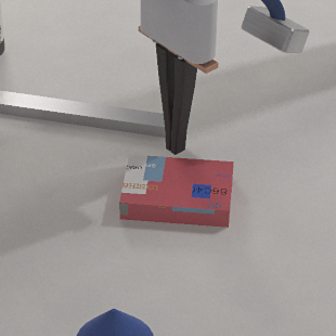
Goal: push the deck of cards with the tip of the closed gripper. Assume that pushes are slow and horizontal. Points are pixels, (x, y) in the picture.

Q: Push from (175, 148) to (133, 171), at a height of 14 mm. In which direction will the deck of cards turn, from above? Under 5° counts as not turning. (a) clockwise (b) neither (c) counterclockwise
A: c
